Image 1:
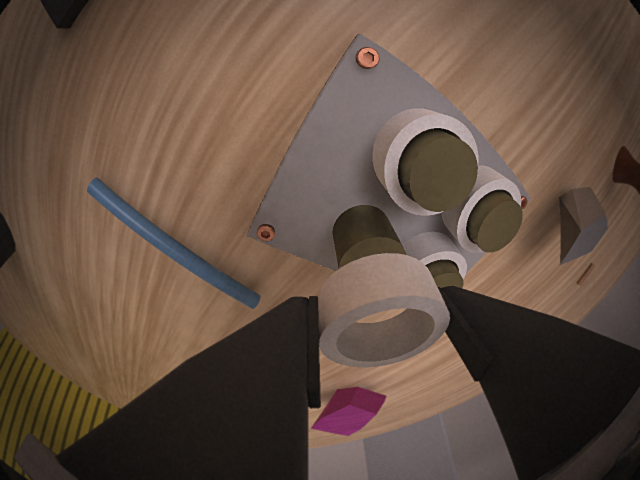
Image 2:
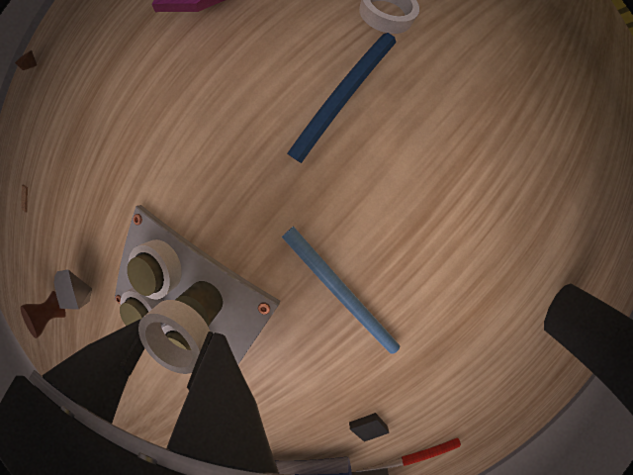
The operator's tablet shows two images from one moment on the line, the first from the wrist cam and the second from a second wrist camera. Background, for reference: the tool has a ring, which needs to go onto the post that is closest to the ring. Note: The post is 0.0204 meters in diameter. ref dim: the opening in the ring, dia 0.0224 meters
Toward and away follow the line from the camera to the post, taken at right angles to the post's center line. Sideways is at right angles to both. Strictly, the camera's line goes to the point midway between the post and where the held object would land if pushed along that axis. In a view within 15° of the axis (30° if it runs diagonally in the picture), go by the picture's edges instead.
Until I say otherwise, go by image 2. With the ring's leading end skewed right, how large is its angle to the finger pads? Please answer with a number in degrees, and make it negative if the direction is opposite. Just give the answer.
0.0
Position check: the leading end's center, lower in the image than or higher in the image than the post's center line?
Lower
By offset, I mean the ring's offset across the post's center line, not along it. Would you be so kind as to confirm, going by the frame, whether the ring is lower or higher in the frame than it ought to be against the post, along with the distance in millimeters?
Lower, 1.5 mm
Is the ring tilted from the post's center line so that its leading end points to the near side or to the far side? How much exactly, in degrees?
1.3° to the far side
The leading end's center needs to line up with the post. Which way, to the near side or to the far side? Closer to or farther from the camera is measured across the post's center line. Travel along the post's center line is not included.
Far side
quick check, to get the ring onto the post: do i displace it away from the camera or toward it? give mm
away from the camera, 1.2 mm
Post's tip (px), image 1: (373, 265)
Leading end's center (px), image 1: (376, 297)
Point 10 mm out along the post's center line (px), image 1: (381, 291)
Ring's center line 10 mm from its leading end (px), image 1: (384, 330)
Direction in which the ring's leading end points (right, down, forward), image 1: [-0.03, -0.59, 0.81]
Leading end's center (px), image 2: (181, 329)
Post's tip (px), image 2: (190, 315)
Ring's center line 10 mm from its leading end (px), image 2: (170, 342)
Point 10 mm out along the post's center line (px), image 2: (180, 325)
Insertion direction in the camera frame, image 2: [0.03, -0.22, 0.98]
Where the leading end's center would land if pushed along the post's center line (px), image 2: (193, 316)
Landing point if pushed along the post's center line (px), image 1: (367, 265)
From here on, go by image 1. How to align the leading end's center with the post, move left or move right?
Right
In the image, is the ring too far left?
Yes
